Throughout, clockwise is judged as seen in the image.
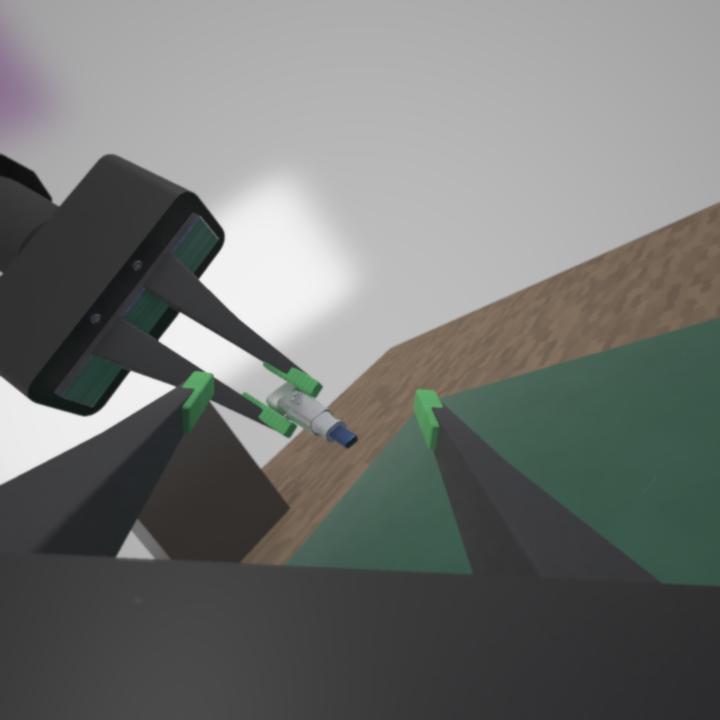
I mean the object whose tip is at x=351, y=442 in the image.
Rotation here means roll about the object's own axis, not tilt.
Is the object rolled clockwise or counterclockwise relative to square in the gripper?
clockwise
